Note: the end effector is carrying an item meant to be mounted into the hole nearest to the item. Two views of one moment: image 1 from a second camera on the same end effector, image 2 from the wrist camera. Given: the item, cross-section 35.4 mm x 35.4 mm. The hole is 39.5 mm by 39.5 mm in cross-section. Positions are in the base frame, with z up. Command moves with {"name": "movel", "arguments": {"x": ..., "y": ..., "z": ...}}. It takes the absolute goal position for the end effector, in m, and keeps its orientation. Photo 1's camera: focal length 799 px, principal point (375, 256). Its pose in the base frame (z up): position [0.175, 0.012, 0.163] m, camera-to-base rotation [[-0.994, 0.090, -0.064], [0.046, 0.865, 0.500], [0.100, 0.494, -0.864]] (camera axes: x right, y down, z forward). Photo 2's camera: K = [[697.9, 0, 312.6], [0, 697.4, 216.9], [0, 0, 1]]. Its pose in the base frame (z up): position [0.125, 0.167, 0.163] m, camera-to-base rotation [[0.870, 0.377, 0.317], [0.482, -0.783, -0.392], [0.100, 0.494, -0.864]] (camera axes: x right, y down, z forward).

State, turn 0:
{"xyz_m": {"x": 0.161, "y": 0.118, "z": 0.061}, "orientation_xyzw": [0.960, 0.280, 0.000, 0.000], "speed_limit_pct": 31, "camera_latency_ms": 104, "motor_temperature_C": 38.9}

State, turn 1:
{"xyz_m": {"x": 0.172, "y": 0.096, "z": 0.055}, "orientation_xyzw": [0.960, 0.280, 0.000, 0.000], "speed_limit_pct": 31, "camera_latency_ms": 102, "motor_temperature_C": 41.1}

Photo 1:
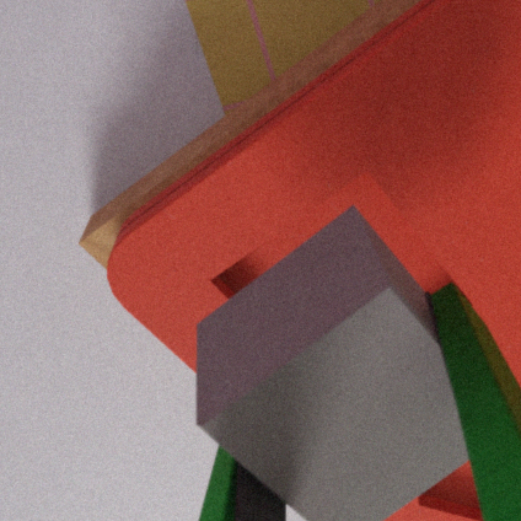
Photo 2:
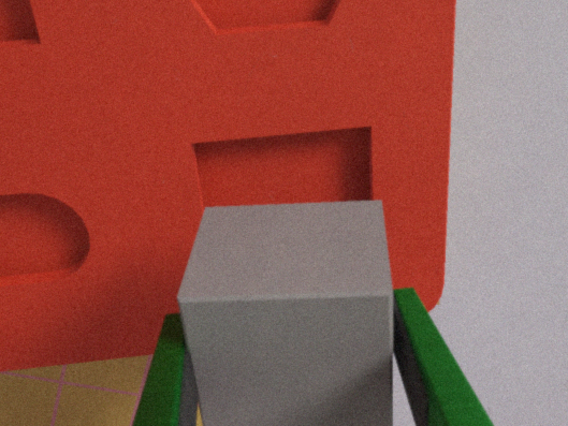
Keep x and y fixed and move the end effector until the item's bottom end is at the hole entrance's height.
{"name": "movel", "arguments": {"x": 0.172, "y": 0.096, "z": 0.037}}
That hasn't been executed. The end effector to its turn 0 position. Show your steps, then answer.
Now at {"x": 0.172, "y": 0.096, "z": 0.055}
Move by {"x": -0.011, "y": 0.022, "z": 0.006}
x: 0.172 - 0.011 = 0.161
y: 0.096 + 0.022 = 0.118
z: 0.055 + 0.006 = 0.061
=> {"name": "movel", "arguments": {"x": 0.161, "y": 0.118, "z": 0.061}}
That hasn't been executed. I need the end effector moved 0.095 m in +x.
{"name": "movel", "arguments": {"x": 0.267, "y": 0.096, "z": 0.055}}
